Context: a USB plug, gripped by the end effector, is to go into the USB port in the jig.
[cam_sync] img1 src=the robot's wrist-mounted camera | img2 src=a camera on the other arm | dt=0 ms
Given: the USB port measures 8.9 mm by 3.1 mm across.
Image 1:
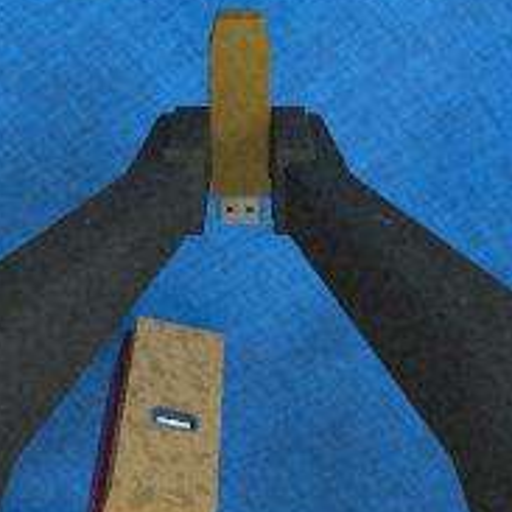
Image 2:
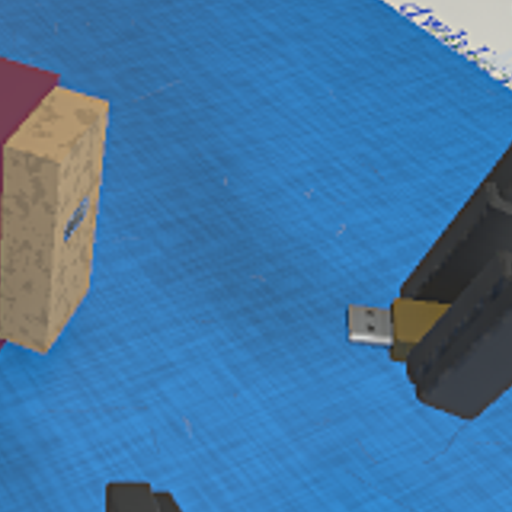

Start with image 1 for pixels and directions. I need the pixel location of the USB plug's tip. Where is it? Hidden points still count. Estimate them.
[240, 219]

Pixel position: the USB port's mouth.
[174, 419]

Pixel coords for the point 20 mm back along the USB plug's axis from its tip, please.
[239, 128]

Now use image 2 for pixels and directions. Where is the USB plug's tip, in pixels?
[347, 323]

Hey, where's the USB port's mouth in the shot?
[76, 218]

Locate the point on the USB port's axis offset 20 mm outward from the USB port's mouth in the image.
[183, 254]

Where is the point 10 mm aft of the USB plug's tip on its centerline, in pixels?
[409, 331]

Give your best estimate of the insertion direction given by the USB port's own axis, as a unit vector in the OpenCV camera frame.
[-0.90, -0.34, 0.27]

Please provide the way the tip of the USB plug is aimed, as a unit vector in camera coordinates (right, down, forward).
[-0.99, -0.13, 0.10]

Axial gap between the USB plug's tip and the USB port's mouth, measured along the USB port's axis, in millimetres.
49 mm

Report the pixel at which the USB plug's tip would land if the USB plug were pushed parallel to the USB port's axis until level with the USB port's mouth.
[76, 231]

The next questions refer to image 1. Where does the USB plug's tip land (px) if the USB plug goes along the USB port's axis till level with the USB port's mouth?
[173, 404]

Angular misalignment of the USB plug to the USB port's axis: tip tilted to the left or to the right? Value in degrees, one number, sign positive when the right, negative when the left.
16

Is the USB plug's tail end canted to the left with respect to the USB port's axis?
Yes

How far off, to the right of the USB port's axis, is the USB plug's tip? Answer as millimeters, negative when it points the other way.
-1

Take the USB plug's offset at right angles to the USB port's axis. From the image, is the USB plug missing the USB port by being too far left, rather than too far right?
Yes

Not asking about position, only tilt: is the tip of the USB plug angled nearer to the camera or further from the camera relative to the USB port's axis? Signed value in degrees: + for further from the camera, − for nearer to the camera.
5

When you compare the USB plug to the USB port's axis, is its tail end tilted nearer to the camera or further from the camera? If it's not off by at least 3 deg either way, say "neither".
Nearer

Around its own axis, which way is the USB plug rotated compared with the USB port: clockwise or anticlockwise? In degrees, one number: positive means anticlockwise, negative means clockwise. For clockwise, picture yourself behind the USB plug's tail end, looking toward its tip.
1

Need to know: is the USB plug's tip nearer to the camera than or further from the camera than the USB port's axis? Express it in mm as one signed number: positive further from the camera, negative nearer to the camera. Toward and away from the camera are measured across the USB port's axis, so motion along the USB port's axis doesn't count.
3

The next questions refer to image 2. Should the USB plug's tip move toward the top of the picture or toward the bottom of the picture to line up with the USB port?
Up

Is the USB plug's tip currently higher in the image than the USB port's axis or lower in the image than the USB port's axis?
Lower

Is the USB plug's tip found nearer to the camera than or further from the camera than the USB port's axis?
Further
